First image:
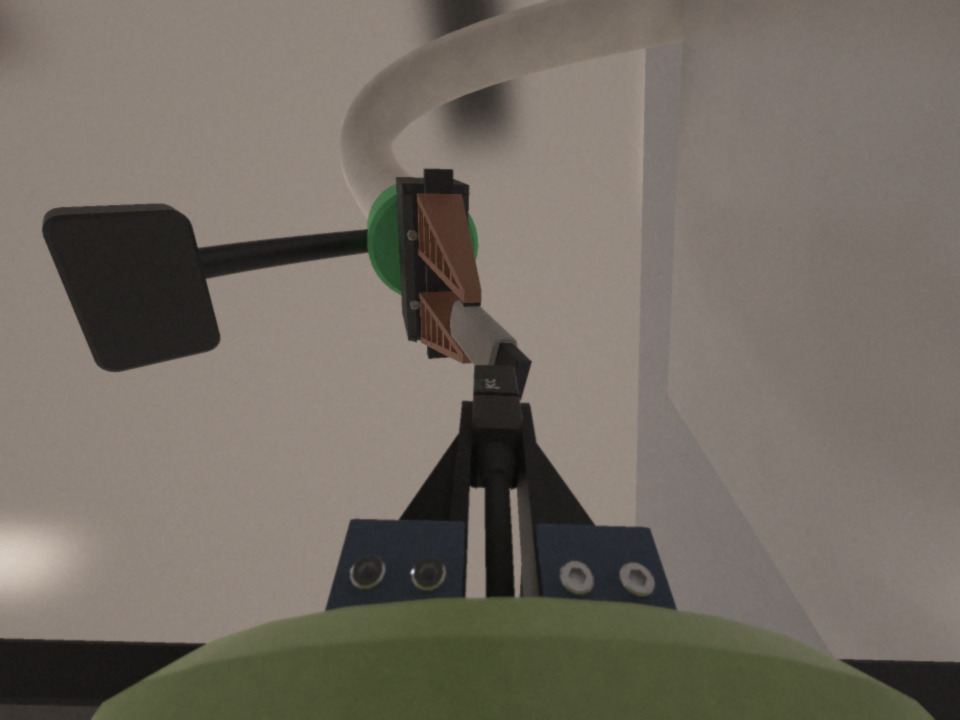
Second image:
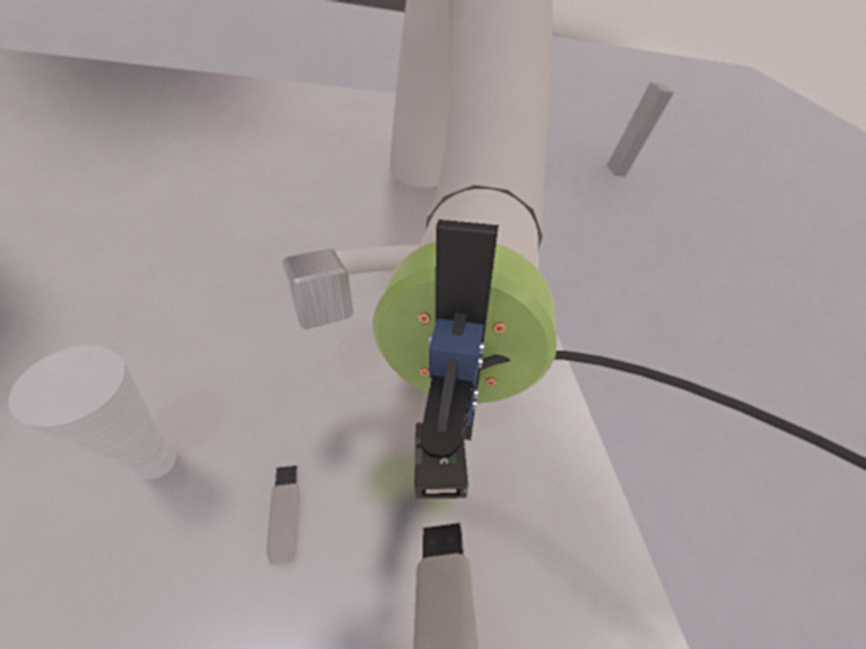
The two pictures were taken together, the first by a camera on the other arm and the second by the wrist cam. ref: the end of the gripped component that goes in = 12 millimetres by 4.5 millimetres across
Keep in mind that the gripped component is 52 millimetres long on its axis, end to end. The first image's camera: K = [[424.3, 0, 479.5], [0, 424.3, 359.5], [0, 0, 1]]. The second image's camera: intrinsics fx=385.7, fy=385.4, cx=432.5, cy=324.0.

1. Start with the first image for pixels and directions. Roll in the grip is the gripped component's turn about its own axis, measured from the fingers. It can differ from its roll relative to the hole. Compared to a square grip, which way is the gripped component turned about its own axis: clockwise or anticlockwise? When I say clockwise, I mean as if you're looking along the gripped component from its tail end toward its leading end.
anticlockwise
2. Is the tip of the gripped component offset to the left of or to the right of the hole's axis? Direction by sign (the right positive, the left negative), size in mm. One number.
7.1
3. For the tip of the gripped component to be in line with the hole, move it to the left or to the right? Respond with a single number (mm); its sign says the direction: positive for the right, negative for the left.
-7.1
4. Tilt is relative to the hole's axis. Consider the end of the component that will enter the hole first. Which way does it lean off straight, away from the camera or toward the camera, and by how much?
Away from the camera, 4°
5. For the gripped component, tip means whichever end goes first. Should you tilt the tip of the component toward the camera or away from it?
toward
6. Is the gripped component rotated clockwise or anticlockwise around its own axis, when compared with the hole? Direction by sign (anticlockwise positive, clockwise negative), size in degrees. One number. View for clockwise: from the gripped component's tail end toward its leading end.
11
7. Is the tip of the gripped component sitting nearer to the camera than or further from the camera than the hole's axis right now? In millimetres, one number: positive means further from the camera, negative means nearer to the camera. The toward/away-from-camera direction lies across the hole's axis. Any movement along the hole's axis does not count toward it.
1.4
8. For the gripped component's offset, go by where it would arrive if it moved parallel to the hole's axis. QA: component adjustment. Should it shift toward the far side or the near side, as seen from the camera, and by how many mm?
Near side, 1.4 mm
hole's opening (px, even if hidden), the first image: [492, 396]
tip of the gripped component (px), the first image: [519, 381]
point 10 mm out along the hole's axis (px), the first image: [491, 376]
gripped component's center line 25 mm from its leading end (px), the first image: [485, 343]
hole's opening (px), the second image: [441, 492]
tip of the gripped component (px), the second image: [442, 529]
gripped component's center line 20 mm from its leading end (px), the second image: [444, 593]
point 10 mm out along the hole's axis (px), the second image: [442, 525]
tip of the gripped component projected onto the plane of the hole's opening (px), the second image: [441, 502]
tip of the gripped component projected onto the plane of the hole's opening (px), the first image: [522, 398]
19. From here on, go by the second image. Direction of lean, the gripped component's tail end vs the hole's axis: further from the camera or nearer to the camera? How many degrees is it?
21 degrees nearer
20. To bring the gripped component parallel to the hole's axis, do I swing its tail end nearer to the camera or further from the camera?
further
